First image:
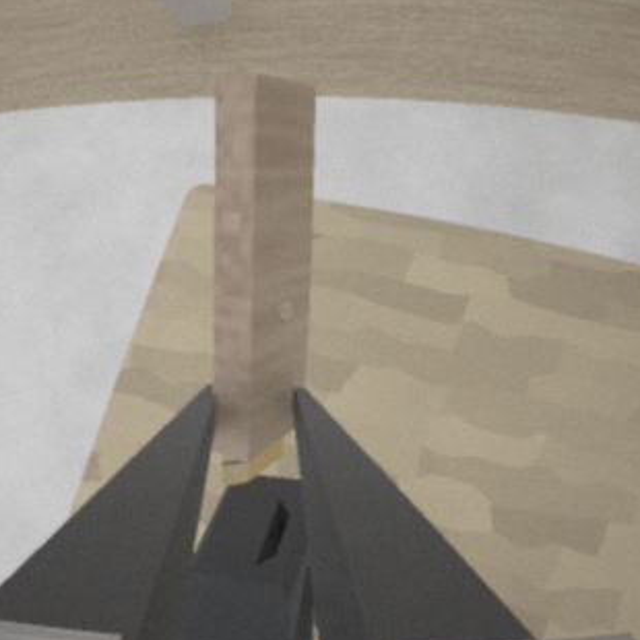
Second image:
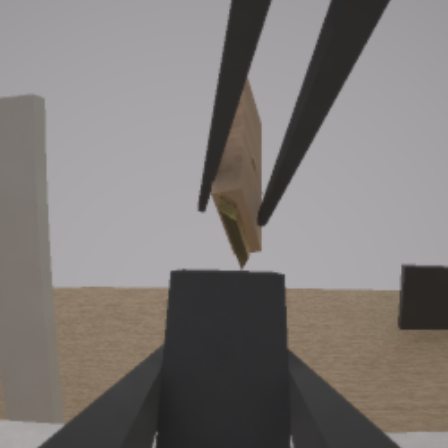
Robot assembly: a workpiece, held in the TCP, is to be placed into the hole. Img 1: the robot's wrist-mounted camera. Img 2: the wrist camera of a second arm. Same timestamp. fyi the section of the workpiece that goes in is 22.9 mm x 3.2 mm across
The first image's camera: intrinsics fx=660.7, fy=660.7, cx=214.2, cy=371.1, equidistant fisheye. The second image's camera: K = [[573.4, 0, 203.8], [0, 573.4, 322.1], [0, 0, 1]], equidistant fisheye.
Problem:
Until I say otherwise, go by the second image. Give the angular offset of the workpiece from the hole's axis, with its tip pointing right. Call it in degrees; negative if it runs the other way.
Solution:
-1
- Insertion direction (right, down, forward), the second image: [-0.04, 0.85, -0.53]
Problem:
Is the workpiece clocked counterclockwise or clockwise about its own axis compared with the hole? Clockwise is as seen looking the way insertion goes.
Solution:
Clockwise
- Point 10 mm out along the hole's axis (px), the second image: (246, 279)
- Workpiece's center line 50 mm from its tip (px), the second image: (241, 138)
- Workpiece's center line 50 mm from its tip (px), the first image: (266, 224)
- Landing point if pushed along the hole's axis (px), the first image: (261, 539)
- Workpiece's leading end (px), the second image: (236, 240)
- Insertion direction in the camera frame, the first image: [0.06, 0.90, 0.44]
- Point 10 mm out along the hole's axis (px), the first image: (275, 497)
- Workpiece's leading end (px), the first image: (259, 466)
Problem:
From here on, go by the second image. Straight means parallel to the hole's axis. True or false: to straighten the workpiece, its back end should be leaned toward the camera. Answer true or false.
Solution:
true
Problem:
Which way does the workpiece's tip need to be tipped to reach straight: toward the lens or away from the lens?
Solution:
Away from the lens, by 8°.
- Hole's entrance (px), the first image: (275, 531)
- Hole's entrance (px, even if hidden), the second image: (245, 313)
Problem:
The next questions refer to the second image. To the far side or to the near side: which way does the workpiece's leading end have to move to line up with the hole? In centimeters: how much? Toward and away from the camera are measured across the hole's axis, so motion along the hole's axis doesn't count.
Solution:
Far side, 0.3 cm
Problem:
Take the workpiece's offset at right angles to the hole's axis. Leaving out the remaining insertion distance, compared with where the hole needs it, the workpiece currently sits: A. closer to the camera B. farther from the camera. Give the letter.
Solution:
A
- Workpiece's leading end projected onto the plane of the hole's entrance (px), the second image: (236, 305)
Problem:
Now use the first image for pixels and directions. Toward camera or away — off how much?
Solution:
3 mm toward the camera.
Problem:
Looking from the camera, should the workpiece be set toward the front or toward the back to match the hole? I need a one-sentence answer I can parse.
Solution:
It should be set toward the back.
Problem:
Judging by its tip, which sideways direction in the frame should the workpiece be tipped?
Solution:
Right
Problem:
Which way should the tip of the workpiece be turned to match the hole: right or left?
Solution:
Right
